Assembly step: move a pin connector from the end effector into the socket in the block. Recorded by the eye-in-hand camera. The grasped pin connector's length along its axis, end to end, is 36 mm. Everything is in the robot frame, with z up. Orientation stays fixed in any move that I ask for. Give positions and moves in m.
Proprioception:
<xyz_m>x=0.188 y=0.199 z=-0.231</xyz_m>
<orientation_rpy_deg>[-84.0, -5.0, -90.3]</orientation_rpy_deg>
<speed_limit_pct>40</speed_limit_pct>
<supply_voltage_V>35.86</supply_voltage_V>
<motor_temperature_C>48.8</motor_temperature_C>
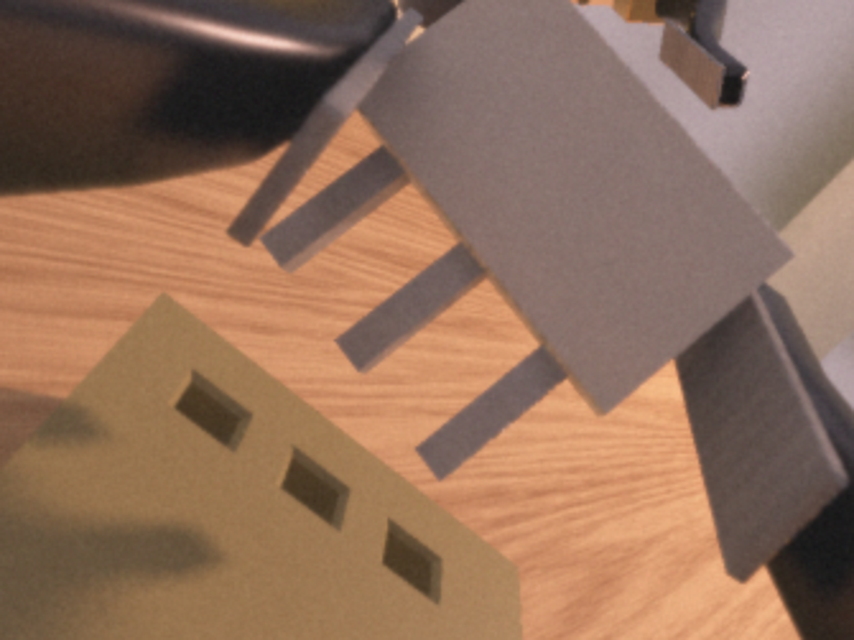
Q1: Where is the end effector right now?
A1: x=0.188 y=0.199 z=-0.231
